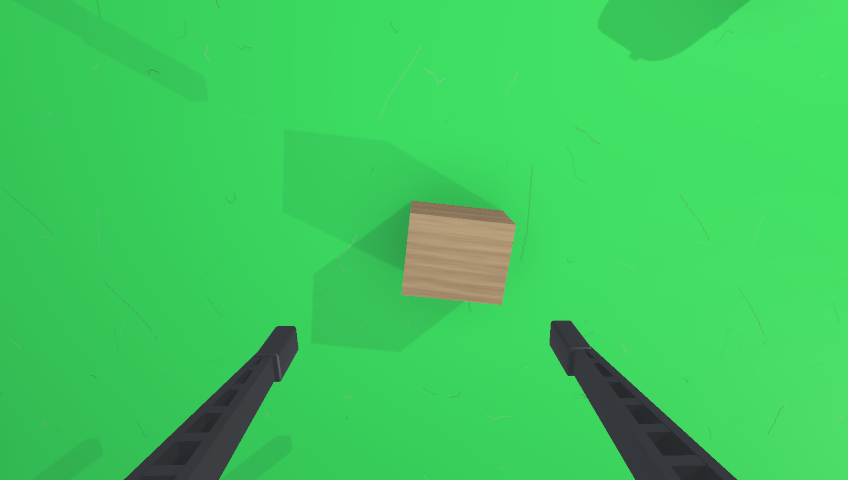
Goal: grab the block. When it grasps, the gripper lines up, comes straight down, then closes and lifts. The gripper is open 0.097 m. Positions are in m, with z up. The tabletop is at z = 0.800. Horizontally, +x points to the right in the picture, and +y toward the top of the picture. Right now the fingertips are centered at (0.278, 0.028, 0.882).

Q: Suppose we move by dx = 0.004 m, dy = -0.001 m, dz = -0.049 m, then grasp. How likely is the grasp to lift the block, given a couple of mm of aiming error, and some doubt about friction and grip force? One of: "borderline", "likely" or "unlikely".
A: borderline

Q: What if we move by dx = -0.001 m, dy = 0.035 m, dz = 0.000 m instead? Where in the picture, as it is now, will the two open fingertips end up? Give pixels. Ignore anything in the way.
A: (287, 250) and (555, 245)

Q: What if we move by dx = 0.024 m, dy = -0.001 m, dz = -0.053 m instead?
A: (374, 287) and (565, 283)

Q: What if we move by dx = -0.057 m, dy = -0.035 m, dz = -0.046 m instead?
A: (220, 354) and (407, 351)

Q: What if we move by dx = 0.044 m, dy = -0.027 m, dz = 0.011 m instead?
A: (412, 418) and (670, 413)
